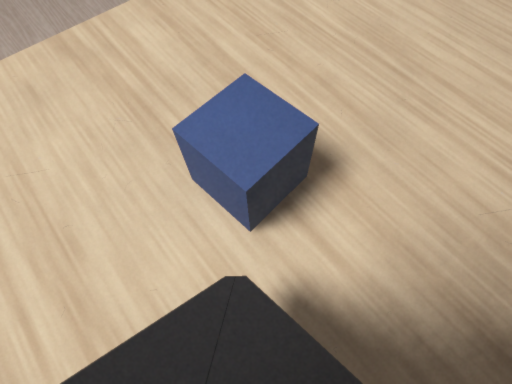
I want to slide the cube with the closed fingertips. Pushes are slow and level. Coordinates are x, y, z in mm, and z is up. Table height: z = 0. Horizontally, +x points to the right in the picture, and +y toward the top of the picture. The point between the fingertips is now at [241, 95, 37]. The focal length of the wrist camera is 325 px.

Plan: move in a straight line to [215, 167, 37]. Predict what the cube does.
It slides, and turns clockwise by about 15° (seen from above).

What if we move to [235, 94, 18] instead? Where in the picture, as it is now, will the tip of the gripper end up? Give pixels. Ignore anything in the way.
[225, 304]

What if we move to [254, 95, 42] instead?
[269, 292]
